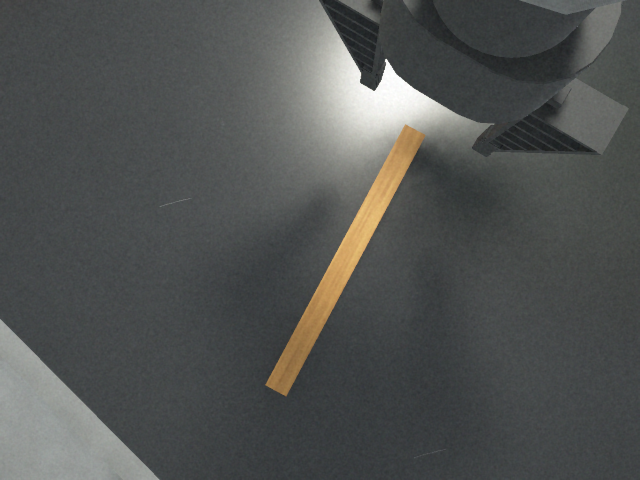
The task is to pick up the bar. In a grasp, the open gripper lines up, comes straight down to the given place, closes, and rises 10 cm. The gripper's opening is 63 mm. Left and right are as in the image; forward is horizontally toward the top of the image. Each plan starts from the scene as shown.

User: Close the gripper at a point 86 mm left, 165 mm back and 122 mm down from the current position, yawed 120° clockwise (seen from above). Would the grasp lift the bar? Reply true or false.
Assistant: false

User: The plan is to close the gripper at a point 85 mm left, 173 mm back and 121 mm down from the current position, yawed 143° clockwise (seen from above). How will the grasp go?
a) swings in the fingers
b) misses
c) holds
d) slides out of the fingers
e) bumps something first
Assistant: d

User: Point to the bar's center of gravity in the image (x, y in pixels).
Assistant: (346, 259)

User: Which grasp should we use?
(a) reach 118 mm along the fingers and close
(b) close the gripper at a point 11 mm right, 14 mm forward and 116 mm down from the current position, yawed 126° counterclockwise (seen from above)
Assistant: (a)

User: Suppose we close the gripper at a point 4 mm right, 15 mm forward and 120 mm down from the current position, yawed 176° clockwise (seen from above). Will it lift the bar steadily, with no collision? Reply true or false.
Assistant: true

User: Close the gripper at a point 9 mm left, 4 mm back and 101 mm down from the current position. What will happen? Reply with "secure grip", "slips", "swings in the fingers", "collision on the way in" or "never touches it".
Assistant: never touches it
